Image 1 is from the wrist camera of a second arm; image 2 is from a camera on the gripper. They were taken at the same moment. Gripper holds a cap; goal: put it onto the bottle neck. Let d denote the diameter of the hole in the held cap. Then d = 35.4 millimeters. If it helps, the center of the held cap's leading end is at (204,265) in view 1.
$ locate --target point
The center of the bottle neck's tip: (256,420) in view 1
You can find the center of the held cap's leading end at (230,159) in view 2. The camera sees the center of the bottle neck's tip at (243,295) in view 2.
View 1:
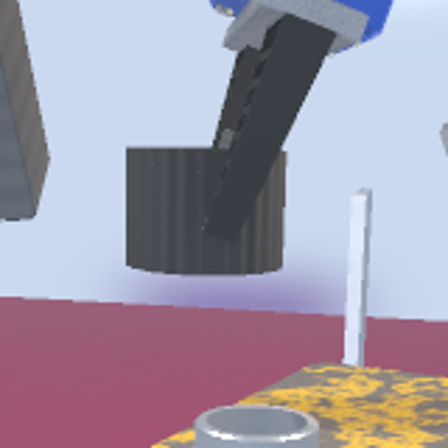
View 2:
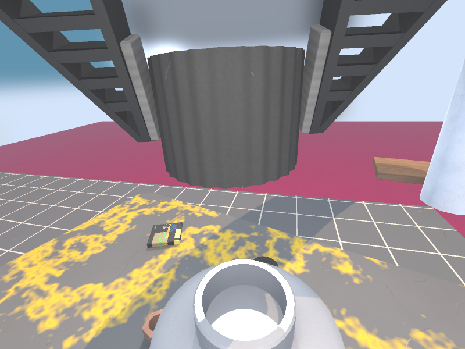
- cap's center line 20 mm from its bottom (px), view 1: (206,188)
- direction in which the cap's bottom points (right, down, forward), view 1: [-0.03, 0.97, 0.23]
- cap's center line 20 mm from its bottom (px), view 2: (227,95)
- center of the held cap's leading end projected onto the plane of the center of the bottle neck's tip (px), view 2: (235,261)
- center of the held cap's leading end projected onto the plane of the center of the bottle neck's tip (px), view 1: (202,422)
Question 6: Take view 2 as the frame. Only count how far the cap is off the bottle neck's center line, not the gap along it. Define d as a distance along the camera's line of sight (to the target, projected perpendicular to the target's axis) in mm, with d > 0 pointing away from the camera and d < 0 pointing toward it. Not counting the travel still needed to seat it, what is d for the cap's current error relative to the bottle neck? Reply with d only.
15
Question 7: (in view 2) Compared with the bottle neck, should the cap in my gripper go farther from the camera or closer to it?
It should go closer to the camera.
